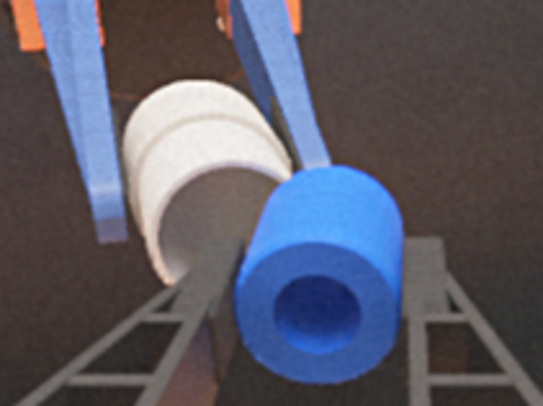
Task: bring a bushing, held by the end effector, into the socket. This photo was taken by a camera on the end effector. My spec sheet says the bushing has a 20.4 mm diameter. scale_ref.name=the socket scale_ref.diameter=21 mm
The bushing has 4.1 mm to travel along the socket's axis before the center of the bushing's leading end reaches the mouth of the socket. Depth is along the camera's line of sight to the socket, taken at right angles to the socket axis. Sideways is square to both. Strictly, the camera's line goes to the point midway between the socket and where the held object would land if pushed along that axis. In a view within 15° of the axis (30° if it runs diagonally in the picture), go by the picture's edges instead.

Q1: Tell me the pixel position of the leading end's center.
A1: (331,233)
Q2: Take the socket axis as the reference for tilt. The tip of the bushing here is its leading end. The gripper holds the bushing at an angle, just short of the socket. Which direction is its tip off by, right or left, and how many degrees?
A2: Right, 17 degrees
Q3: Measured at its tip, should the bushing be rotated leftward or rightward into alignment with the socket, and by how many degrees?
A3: Leftward, 17°
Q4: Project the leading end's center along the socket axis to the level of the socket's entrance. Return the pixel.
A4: (324,223)
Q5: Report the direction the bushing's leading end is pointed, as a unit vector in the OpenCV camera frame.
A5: [0.00, -0.45, 0.89]
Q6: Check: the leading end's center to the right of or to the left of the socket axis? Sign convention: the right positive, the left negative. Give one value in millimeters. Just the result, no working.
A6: 12.7
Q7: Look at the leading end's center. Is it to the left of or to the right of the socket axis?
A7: right
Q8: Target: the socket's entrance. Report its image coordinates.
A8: (232,235)
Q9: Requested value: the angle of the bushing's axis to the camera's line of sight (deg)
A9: 24 degrees
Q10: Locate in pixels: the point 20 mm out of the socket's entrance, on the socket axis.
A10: (256,294)
